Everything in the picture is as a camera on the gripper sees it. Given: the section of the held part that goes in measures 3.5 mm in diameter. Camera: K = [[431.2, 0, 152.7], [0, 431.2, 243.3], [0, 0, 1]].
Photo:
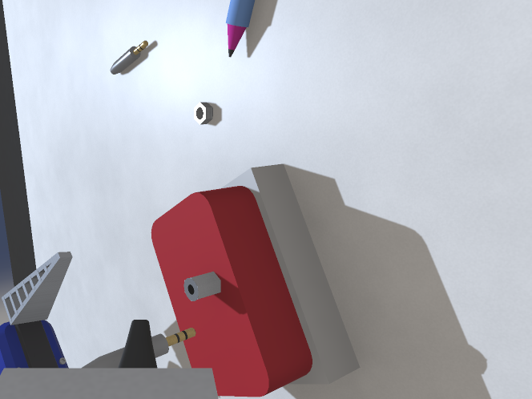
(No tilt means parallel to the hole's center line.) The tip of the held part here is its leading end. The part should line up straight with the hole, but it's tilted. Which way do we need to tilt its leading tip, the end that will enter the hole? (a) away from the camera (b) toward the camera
a
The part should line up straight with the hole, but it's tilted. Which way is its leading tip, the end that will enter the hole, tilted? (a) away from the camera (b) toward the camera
b
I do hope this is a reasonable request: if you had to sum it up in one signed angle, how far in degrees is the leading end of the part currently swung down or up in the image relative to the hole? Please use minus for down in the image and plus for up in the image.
+1.9°
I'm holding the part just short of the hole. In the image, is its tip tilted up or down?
Up
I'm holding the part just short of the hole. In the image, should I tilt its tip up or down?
Down
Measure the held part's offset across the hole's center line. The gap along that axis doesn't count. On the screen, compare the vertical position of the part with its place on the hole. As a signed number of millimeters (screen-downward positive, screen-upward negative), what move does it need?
-16 mm
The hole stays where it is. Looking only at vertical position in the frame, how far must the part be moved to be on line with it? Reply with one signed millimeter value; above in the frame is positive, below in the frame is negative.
+16 mm
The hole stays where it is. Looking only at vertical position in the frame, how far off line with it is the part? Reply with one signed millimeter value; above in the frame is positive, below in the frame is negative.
-16 mm
